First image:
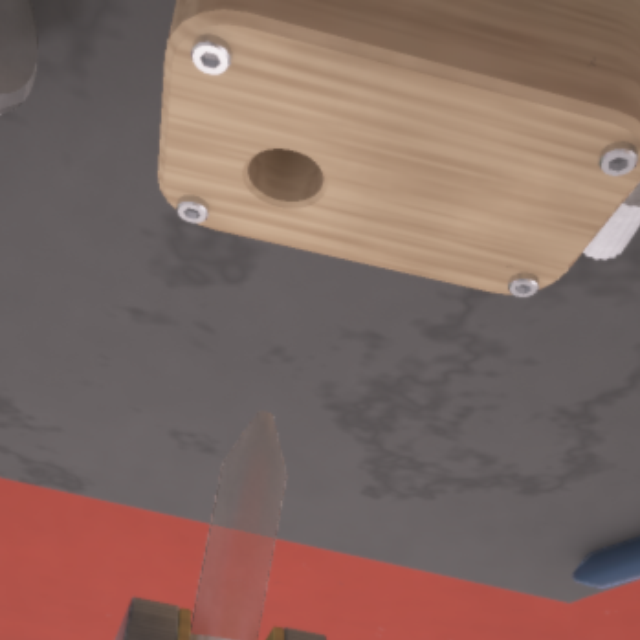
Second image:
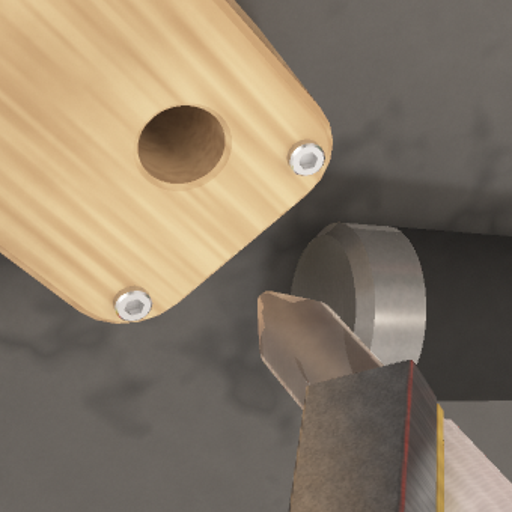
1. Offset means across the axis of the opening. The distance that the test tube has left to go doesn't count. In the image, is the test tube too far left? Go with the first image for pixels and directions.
No

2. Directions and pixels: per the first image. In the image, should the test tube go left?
Yes

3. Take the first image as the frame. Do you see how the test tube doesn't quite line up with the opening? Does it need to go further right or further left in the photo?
It needs to go further left.

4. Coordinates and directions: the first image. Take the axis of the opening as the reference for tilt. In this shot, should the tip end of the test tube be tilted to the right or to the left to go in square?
It should be tilted to the left.

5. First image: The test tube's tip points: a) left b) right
b

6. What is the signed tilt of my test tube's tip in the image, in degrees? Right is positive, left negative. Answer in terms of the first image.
2°

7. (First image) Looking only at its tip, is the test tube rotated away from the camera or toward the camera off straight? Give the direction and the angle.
Toward the camera, 7°

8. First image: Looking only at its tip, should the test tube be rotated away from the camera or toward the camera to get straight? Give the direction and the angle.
Away from the camera, 7°
